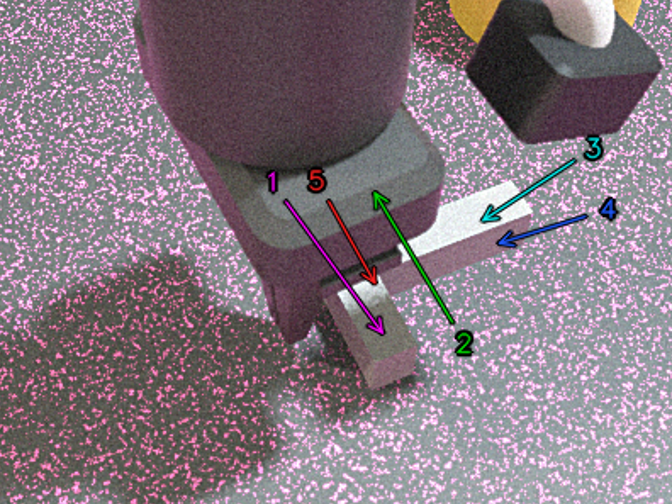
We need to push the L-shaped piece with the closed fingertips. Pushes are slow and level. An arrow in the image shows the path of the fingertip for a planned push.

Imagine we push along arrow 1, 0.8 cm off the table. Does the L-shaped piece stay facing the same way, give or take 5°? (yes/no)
no
